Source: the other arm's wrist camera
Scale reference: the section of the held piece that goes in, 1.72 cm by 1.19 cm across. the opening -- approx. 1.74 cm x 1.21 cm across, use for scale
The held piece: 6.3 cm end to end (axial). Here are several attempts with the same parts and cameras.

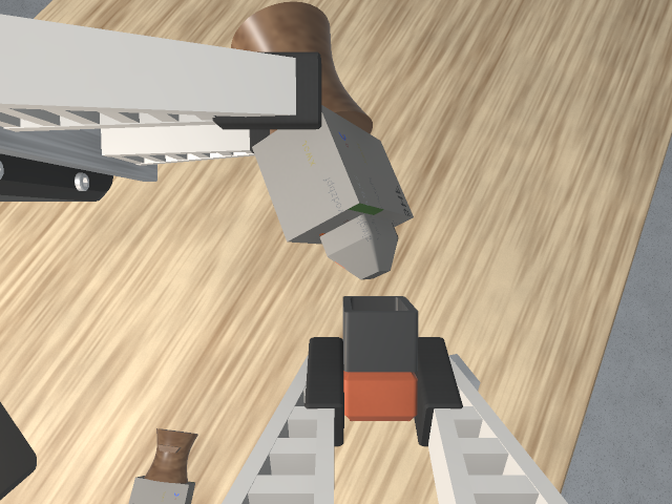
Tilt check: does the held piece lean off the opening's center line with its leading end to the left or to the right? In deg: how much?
Right, 22°
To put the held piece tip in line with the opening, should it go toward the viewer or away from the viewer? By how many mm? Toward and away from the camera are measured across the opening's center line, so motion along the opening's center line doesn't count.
Away, 1.8 mm
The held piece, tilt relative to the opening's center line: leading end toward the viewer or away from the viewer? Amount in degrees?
Toward, 14°
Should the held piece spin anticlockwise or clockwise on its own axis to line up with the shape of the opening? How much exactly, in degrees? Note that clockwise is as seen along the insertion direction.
Anticlockwise, 26°
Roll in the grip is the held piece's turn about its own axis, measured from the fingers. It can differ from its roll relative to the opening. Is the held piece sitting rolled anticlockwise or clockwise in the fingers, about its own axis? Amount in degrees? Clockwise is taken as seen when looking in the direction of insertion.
Clockwise, 23°
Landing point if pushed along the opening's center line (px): (375, 304)

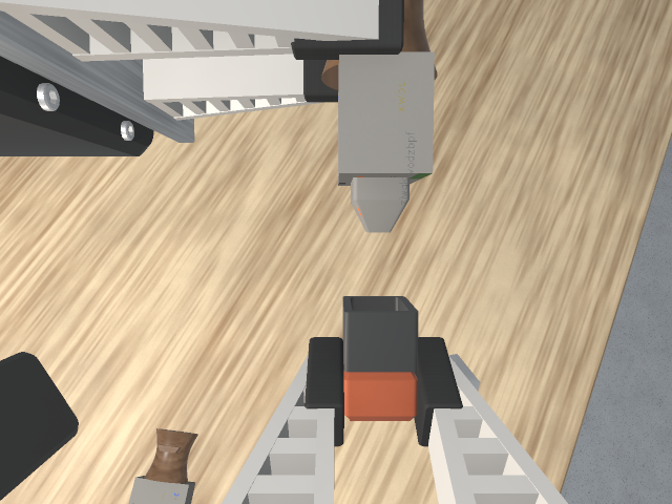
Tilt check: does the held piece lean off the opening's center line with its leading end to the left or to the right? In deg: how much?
0°
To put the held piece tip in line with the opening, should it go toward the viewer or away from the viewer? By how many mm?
0.0 mm
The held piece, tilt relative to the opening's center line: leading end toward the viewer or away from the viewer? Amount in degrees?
0°
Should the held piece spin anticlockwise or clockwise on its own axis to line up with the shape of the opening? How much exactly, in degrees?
0°
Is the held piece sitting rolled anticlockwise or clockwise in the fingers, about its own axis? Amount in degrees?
0°
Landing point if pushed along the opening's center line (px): (377, 303)

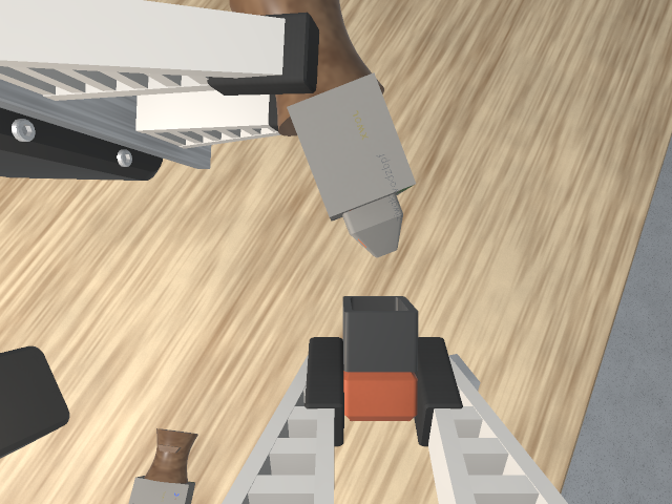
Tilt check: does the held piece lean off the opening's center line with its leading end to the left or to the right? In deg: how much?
Right, 21°
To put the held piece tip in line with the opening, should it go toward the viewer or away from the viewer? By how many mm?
Toward, 0.3 mm
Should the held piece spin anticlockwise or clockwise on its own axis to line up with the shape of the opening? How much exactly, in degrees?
0°
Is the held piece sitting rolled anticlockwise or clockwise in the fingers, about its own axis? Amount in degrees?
Anticlockwise, 12°
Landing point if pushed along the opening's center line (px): (385, 303)

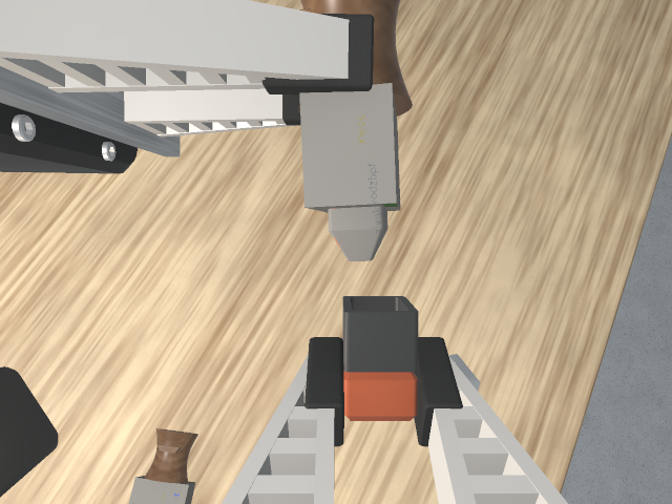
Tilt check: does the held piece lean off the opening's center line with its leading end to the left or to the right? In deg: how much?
Right, 2°
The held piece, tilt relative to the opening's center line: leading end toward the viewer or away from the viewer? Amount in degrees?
Toward, 2°
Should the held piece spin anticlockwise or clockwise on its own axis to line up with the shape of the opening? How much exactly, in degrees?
Anticlockwise, 9°
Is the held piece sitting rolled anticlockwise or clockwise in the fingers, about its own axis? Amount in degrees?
Clockwise, 9°
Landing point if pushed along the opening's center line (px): (361, 303)

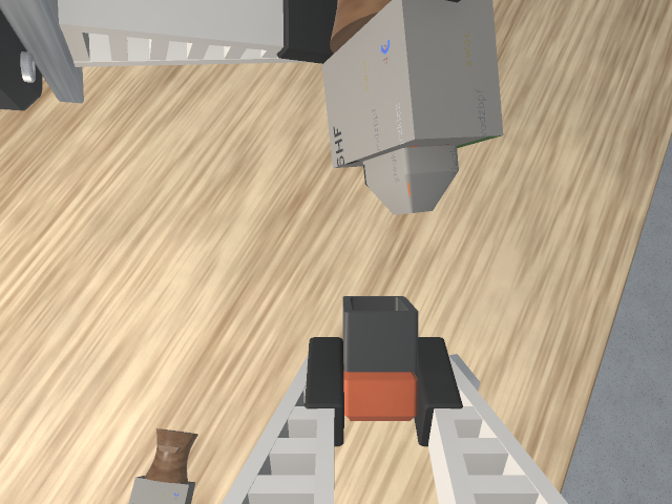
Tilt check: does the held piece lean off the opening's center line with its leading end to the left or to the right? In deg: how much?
Right, 6°
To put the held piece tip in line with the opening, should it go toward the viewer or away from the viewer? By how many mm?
Away, 12.5 mm
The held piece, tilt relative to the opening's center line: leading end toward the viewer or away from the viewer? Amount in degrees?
Away, 1°
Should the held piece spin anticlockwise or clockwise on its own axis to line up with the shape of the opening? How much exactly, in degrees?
Clockwise, 23°
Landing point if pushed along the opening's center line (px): (411, 315)

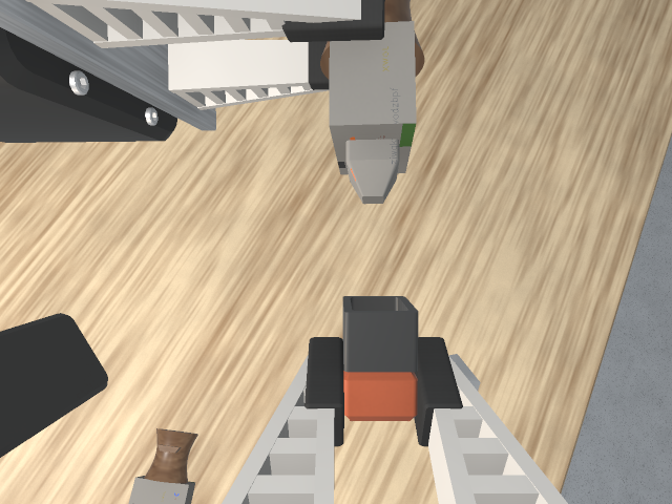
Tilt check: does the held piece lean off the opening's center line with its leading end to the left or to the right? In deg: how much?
Right, 1°
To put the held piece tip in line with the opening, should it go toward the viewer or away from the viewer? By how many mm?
Toward, 4.8 mm
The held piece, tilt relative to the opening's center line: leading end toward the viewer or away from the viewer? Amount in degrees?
Toward, 12°
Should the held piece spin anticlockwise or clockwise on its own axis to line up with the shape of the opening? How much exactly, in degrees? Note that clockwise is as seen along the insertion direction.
Anticlockwise, 5°
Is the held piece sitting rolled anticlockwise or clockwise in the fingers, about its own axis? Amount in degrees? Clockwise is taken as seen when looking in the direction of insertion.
0°
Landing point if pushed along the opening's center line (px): (372, 299)

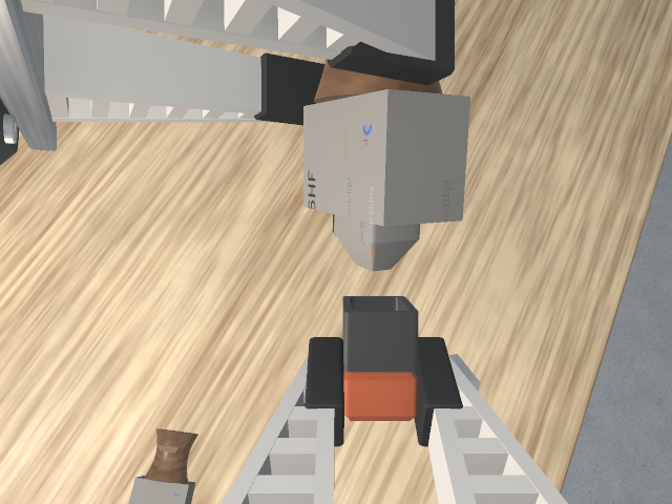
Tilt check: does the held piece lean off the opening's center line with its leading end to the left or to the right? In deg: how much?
Left, 1°
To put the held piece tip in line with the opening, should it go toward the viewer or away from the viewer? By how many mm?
Away, 5.9 mm
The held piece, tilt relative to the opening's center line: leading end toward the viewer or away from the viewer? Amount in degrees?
Away, 8°
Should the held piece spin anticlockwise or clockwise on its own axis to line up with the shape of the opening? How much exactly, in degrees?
Clockwise, 28°
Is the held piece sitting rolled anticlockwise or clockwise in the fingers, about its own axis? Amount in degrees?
0°
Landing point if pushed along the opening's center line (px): (373, 308)
